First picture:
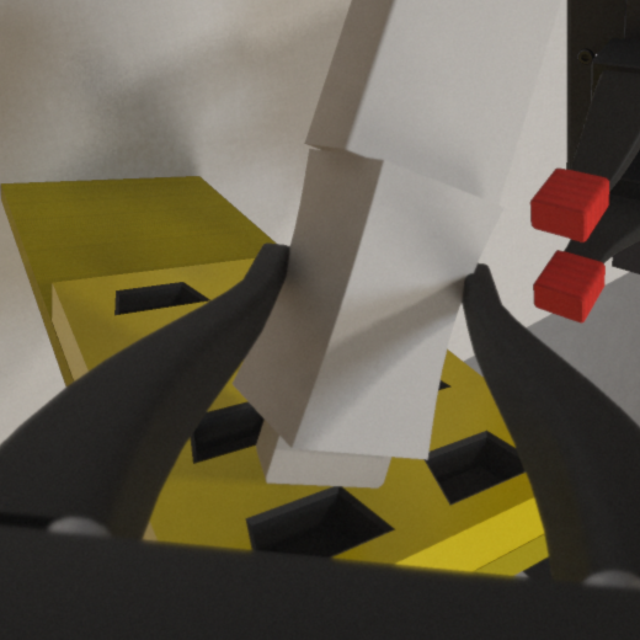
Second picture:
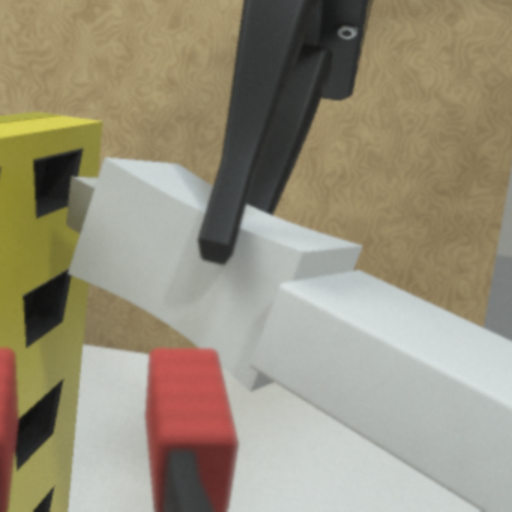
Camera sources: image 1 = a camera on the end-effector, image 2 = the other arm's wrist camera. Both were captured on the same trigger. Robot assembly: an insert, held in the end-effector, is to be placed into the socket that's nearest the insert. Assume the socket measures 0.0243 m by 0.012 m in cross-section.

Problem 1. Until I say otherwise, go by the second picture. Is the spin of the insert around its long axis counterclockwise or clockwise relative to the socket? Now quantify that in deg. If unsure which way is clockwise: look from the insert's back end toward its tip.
5 degrees clockwise
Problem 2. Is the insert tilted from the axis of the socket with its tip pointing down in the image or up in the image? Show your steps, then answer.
Tip at (97, 200)
50 mm back along its center line: (288, 302)
If it were straight, that would be at (323, 241)
The difference has a component of 63.5 px down in the image
At about 5.18 px/mm, that's 63.5 / 5.18 = 12.3 mm
Its back end leans asin(12.3 / 50) = 14° that way, so its tip points up in the image
So: Up
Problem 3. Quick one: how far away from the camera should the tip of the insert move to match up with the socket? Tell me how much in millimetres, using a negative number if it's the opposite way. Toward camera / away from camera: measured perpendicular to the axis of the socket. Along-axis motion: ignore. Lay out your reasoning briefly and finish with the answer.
The second picture: tip at (97, 200), socket at (57, 182)
The first picture: tip at (311, 469), socket at (312, 527)
Let g be the gap along the axis, d the offset away from the second picture's camera, and s the offset downward in the second picture
s ≈ 2.6 mm
In the second picture it looks 9.7 mm out along the axis: 0.91 g + 0.42 d = 9.7
In the first picture it looks -1.7 mm across the axis (right is positive): -0.92 d - 0.39 s = -1.7
Solving: g = 10.3 mm, d = 0.7 mm
So: -0.7
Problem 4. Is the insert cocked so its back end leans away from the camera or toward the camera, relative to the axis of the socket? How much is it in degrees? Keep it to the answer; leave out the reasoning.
17 degrees toward
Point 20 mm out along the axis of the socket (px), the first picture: (326, 433)
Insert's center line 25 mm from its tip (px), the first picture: (354, 333)
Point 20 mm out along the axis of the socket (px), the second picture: (137, 196)
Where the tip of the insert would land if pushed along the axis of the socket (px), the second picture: (57, 193)
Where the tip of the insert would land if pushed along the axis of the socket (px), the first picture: (304, 517)
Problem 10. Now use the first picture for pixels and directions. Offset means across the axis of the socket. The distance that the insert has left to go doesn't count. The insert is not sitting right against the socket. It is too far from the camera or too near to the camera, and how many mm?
Too far from the camera, by 2.1 mm.
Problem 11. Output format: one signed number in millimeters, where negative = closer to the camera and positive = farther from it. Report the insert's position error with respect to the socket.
2.1
